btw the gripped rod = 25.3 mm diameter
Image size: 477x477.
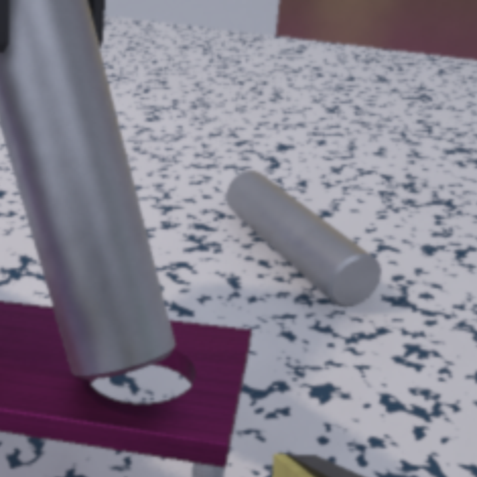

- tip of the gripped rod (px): x=124, y=363
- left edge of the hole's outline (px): x=87, y=370
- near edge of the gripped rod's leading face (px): x=119, y=375
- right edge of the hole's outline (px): x=195, y=371
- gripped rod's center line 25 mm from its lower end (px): x=96, y=260
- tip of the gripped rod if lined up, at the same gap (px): x=141, y=354
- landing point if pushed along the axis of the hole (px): x=124, y=380
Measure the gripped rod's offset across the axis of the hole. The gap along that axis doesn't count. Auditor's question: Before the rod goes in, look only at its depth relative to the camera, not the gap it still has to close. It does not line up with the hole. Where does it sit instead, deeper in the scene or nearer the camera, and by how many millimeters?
Nearer the camera, 4 mm
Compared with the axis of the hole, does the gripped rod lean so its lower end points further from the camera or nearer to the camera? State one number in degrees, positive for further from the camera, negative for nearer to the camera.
-21
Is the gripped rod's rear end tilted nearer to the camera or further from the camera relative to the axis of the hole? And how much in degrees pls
21° further
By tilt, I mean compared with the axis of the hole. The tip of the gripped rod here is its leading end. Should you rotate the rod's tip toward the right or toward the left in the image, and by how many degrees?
Toward the left, 15°
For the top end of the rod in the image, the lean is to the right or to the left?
left
